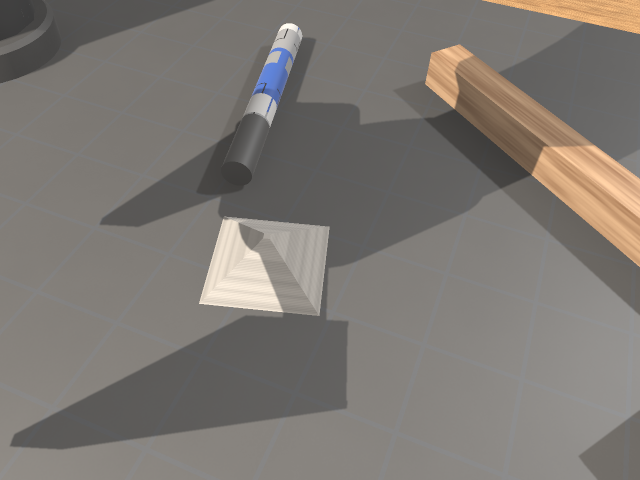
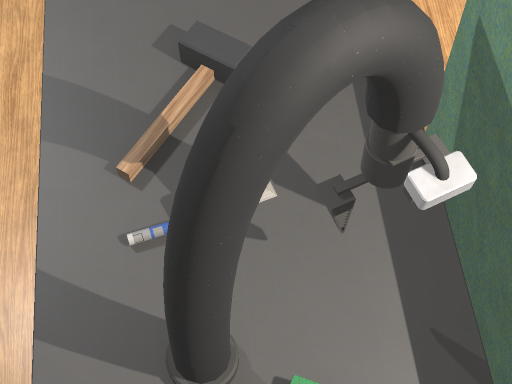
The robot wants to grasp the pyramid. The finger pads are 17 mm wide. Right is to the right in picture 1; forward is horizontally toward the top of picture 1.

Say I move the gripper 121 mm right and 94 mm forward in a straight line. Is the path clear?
Yes
